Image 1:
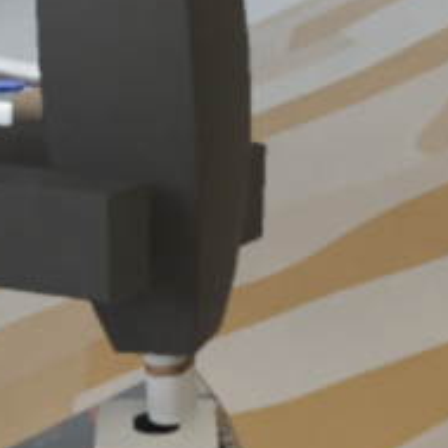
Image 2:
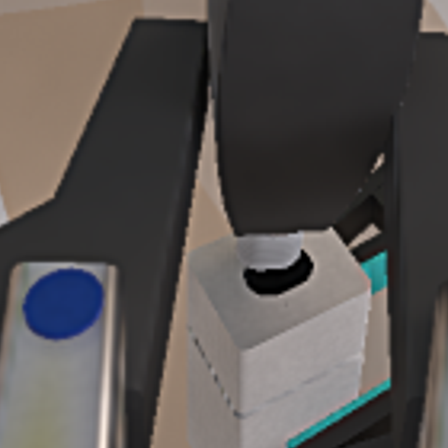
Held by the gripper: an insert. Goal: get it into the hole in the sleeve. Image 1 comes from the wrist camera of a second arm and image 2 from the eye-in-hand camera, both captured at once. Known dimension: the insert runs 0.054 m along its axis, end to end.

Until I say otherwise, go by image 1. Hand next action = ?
Tilt the insert's back end 4.5° right, pivoting on its tip. Twist it 21.8° counterclockwise, as seen from its back end. Shift the insert 1.8 mm left. Then slide it straight in.

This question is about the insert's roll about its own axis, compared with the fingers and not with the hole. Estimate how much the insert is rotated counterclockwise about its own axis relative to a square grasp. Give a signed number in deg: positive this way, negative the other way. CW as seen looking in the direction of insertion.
9.6

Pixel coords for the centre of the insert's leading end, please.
(173,412)

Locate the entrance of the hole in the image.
(156,422)

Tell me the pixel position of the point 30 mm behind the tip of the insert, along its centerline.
(149,101)

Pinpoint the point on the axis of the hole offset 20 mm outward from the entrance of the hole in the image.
(156,222)

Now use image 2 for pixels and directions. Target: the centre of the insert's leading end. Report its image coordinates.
(268,250)

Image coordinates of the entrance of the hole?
(278,270)

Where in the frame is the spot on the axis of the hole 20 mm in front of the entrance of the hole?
(288,109)

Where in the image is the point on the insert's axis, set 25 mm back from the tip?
(298,54)

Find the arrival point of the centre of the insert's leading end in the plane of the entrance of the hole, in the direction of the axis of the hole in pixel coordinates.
(267,257)

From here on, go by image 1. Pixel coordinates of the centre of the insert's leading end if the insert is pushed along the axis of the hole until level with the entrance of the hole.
(173,422)

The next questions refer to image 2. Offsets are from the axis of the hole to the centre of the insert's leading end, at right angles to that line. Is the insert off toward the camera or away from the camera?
away from the camera

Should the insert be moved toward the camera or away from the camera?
toward the camera

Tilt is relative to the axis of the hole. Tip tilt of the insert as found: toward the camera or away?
As found, the tip is tilted 3.0° away from the camera.

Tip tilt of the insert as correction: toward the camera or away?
As correction, the tip should be tilted 3.0° toward the camera.
